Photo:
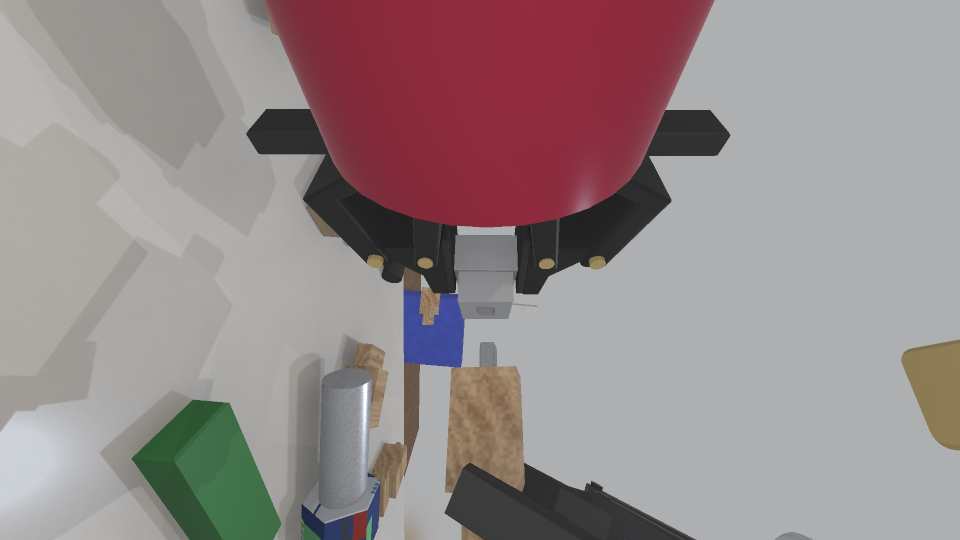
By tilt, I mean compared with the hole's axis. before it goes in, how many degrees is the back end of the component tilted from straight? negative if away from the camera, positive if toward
+5°
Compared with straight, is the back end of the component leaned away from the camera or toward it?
Toward the camera
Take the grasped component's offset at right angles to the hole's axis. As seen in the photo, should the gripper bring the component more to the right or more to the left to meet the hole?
It should bring it more to the left.
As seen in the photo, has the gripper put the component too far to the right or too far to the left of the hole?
It has put it too far to the right.
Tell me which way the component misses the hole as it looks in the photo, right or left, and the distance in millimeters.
Right, 1.1 millimeters
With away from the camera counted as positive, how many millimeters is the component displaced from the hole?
5.6 mm
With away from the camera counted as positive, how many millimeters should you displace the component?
-5.6 mm
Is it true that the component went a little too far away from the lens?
Yes
